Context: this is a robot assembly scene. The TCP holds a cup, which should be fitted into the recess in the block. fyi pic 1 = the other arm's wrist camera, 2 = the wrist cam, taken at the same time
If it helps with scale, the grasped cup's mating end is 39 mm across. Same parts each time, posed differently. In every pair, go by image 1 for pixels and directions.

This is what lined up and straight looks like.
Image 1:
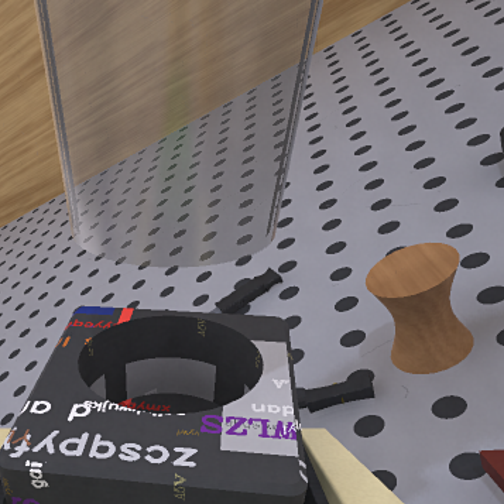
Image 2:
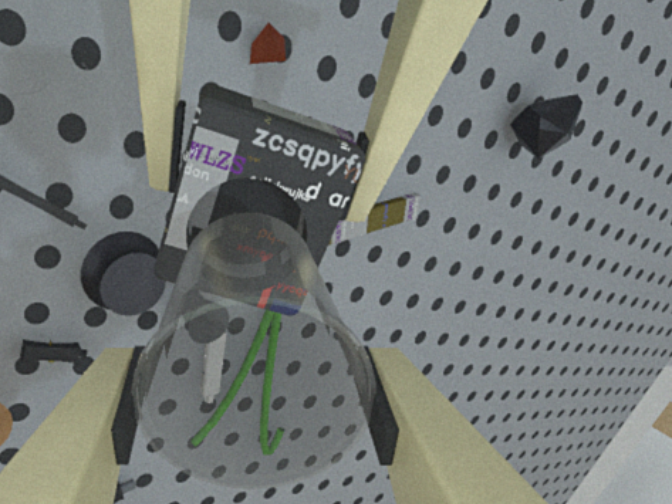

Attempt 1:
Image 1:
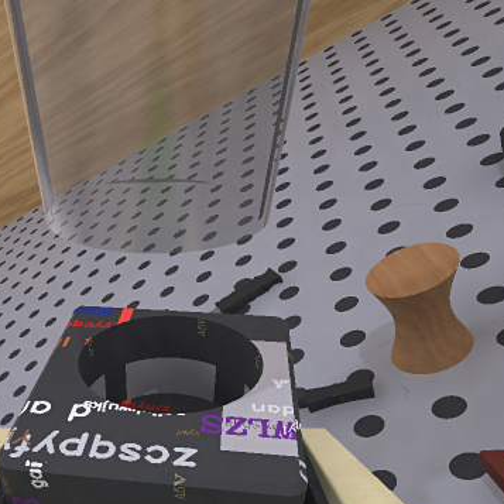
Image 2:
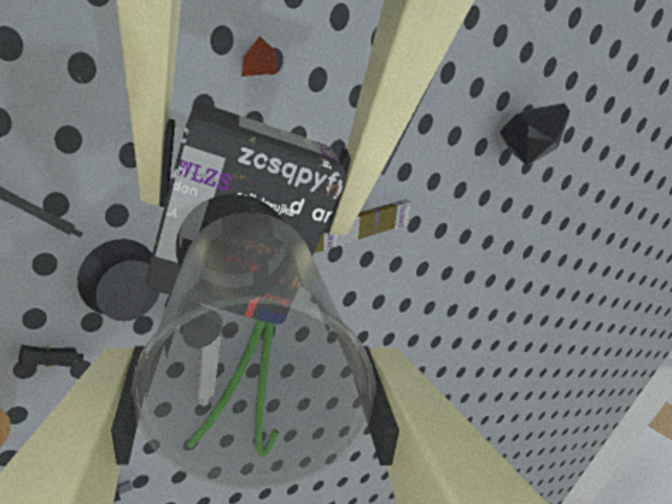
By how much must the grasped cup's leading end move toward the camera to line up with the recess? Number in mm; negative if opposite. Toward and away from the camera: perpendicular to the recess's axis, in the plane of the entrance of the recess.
-7.7

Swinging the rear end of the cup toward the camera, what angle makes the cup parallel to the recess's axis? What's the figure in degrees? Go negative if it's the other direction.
0

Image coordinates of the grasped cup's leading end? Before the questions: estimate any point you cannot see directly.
[156, 212]

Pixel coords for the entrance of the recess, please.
[170, 358]

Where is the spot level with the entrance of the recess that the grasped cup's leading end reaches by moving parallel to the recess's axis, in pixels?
[156, 377]

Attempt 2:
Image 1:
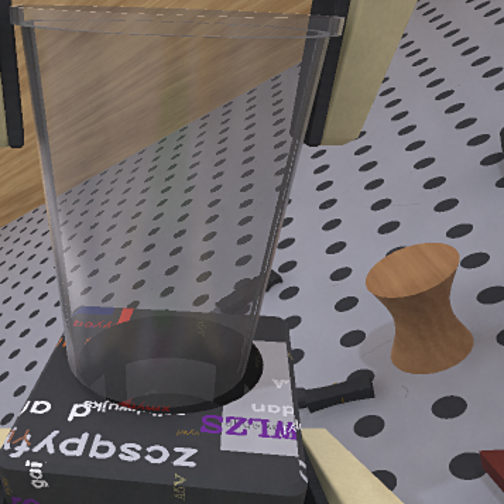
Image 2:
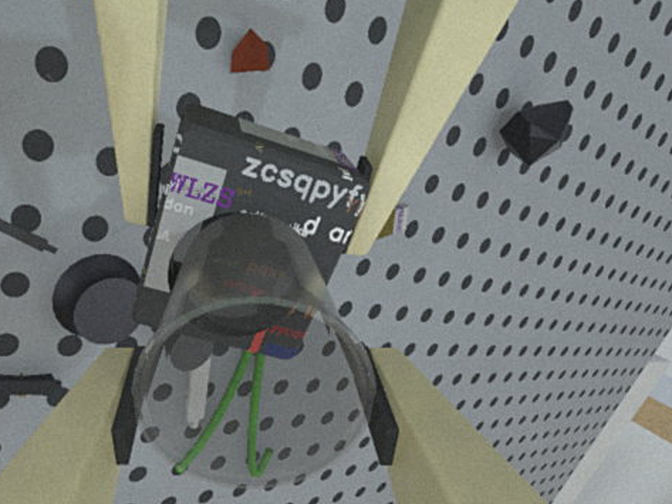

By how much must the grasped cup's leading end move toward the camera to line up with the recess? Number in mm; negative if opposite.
-2.6

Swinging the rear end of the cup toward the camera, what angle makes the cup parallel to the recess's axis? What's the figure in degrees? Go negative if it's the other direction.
0

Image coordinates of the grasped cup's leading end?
[157, 355]

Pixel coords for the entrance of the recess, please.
[170, 358]

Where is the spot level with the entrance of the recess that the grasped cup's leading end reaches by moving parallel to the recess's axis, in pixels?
[157, 364]

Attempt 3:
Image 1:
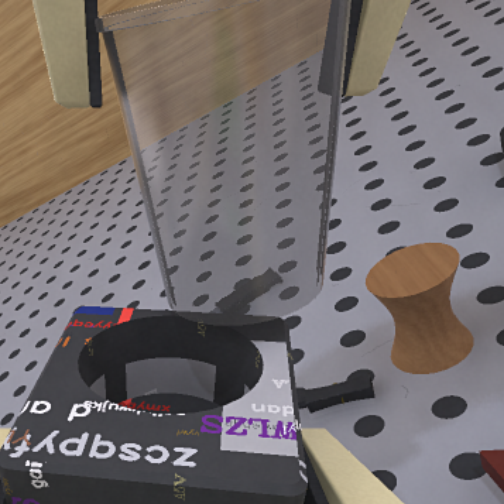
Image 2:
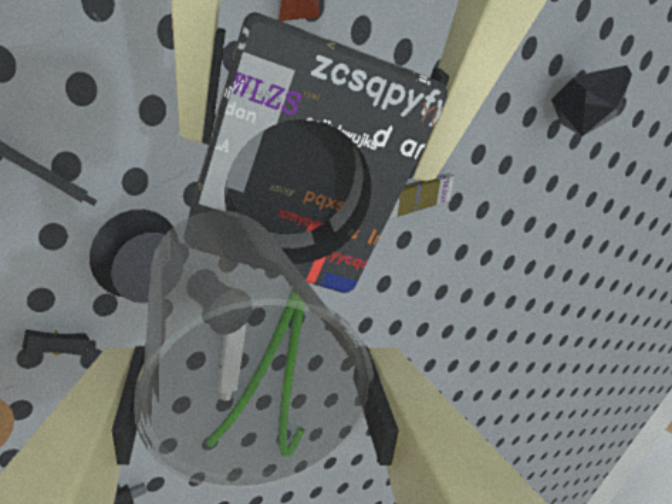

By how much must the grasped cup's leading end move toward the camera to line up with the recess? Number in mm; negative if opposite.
27.1

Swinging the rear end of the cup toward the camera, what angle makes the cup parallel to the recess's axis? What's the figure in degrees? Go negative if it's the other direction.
-1

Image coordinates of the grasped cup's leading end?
[242, 286]

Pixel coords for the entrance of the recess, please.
[170, 358]

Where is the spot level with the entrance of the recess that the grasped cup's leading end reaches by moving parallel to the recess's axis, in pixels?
[240, 307]
